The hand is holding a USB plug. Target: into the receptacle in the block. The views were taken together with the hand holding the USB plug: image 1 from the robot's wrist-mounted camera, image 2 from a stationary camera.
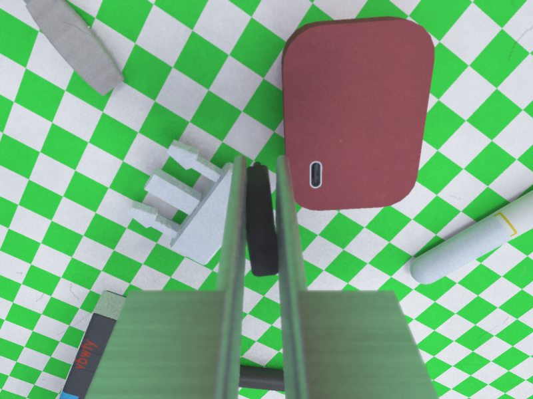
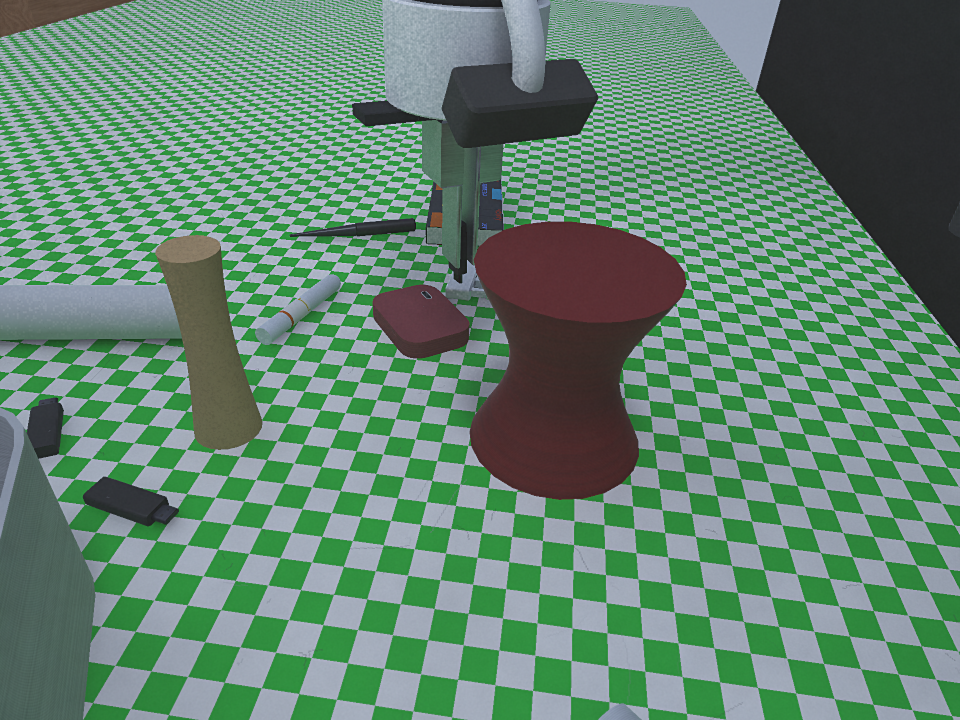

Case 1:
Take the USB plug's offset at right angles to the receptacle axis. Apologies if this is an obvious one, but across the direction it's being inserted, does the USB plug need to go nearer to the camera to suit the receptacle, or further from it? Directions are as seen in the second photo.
nearer
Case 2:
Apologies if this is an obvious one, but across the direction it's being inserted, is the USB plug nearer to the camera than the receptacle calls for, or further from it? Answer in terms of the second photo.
further
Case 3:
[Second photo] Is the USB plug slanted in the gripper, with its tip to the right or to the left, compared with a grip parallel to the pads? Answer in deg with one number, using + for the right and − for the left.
2
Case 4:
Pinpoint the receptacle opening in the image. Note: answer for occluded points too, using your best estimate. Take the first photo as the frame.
(315, 174)
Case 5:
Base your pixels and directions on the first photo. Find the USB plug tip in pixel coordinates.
(258, 173)
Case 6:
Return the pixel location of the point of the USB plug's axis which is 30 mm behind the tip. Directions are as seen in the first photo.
(261, 231)
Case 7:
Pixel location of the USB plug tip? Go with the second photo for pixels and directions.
(458, 280)
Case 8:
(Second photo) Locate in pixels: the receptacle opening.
(426, 295)
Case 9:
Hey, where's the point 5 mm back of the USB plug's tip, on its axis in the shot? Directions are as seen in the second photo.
(457, 273)
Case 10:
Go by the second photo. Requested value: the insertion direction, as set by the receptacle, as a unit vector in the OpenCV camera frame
[-0.05, 0.81, 0.58]
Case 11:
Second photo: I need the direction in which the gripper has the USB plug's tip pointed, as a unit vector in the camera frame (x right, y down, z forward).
[-0.01, 0.81, 0.58]
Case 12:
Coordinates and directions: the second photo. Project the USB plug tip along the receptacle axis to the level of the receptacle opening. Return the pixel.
(457, 292)
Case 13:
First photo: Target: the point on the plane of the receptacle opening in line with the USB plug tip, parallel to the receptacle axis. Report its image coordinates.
(258, 162)
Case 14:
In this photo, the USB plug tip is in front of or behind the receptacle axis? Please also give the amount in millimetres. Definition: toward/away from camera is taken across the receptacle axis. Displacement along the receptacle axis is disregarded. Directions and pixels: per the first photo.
In front, 7.3 mm
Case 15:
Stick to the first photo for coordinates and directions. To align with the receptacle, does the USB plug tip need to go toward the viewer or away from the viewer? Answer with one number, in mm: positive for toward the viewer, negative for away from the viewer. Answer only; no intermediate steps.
-7.3
